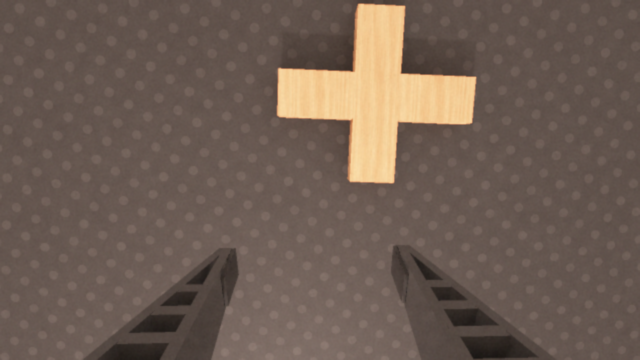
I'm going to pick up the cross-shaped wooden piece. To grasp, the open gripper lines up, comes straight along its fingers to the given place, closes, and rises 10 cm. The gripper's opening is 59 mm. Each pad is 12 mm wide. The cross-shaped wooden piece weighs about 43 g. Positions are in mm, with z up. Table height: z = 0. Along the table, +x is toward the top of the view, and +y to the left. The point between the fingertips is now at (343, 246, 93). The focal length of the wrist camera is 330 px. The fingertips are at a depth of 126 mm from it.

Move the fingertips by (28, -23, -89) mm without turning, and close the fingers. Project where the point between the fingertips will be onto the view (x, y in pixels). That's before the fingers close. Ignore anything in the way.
(349, 168)

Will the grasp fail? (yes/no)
no
